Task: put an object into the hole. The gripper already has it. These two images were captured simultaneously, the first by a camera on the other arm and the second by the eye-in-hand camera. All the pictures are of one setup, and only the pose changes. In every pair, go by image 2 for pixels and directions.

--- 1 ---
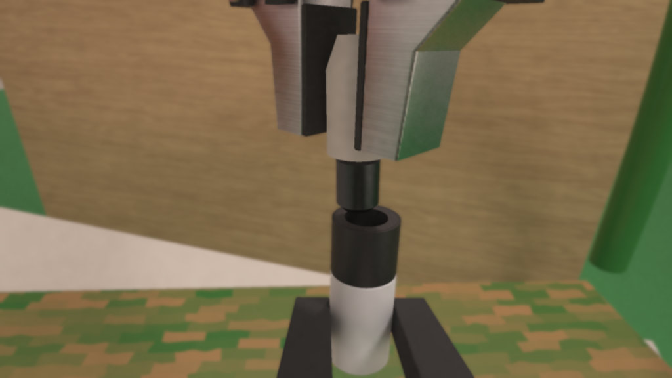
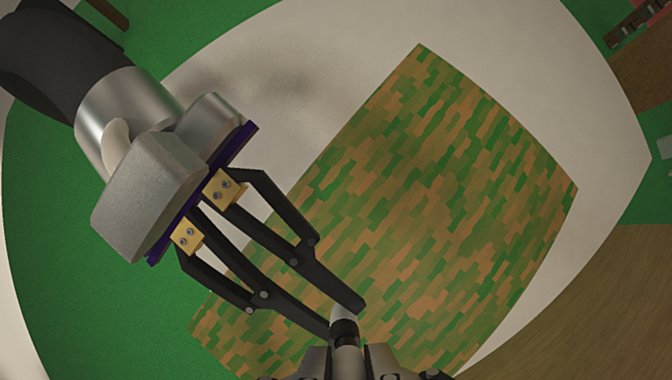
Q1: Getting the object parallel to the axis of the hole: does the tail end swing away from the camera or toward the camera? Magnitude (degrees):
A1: Away, 2°
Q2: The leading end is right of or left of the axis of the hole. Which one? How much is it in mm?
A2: Right, 1.2 mm
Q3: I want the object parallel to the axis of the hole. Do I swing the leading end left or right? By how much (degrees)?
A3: Right, 1°
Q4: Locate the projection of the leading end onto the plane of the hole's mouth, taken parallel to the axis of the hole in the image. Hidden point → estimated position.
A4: (346, 340)

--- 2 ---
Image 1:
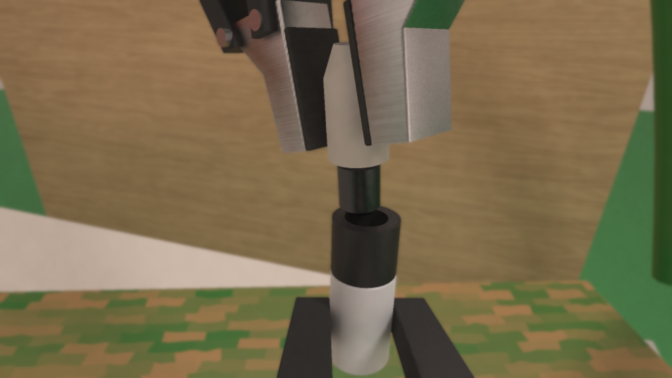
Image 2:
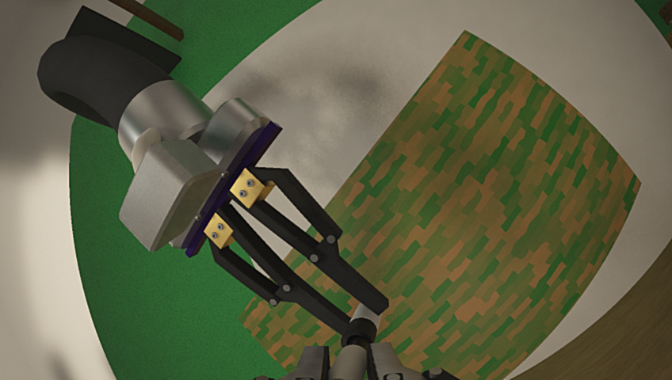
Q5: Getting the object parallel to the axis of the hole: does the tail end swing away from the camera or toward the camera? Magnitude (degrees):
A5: Away, 5°
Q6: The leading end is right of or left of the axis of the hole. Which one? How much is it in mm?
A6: Right, 1.9 mm
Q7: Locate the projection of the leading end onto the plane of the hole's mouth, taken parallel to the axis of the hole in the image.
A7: (360, 343)

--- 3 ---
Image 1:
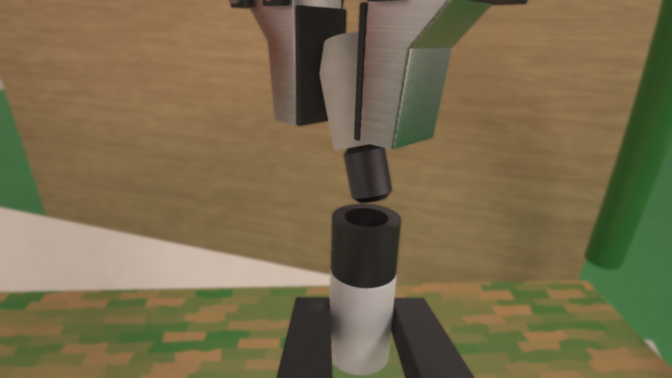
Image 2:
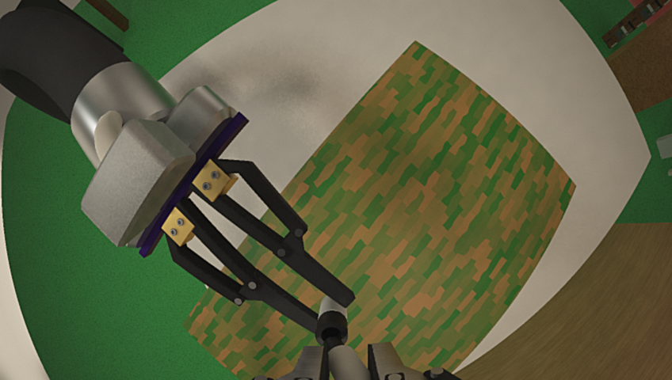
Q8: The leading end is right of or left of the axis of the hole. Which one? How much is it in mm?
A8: Right, 0.3 mm
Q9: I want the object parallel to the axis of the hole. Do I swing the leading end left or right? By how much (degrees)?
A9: Right, 18°
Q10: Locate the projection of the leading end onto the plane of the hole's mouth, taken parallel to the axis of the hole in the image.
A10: (331, 339)
